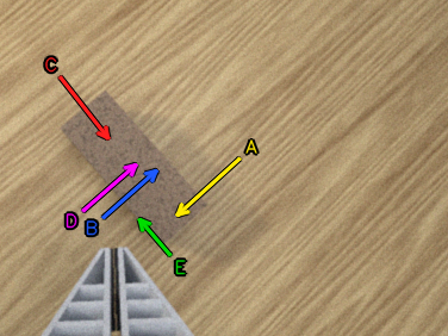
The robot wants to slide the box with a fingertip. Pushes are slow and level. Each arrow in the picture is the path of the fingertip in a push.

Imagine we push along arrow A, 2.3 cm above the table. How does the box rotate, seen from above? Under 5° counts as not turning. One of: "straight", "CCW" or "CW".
CW
